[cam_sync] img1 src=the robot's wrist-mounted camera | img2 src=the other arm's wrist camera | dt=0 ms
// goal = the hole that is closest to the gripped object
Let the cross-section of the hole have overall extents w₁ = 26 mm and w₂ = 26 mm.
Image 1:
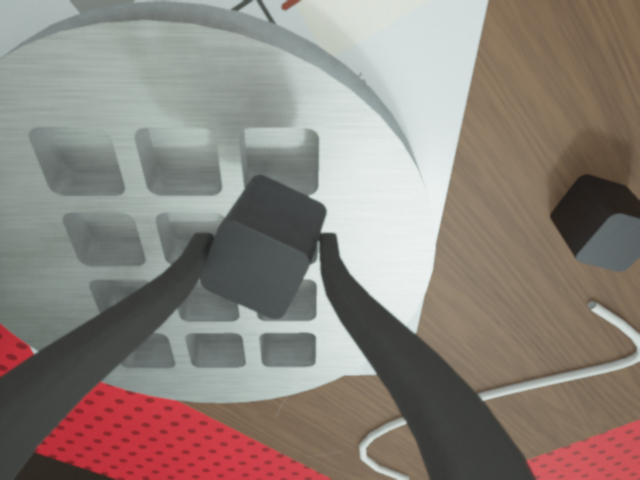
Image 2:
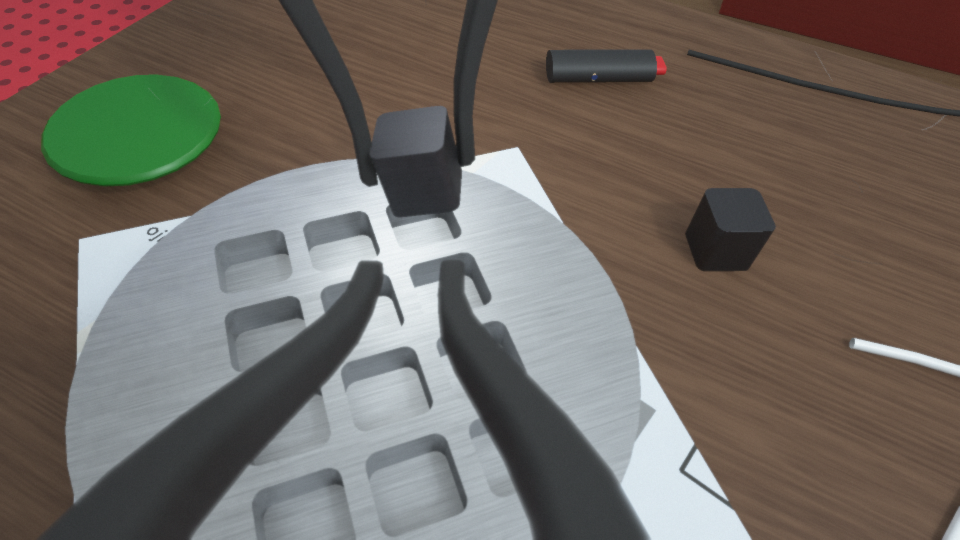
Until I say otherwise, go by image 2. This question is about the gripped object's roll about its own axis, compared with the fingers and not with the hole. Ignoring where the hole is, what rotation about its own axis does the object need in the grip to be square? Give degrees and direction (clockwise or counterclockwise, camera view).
23° counterclockwise

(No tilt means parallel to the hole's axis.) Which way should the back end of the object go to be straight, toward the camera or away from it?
Toward the camera, by 4°.

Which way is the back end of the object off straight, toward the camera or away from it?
Away from the camera, by 4°.

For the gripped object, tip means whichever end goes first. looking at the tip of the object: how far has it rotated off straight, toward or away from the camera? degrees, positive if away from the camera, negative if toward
-4°

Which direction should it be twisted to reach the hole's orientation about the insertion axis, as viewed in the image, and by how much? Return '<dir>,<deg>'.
counterclockwise,22

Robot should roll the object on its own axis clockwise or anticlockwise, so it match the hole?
anticlockwise

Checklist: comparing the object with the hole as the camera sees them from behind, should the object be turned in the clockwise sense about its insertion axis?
No

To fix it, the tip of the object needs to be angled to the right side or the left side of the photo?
It needs to be angled to the left side.

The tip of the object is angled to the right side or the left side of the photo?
It is angled to the right side.

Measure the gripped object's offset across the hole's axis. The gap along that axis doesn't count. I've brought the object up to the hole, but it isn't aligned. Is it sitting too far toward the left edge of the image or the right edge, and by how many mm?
The right edge, 2.0 mm

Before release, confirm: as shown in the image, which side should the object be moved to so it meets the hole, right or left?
Left

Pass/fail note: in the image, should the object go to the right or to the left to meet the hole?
To the left

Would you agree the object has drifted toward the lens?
Yes

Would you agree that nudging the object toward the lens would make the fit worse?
Yes

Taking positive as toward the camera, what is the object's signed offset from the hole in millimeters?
+6.2 mm
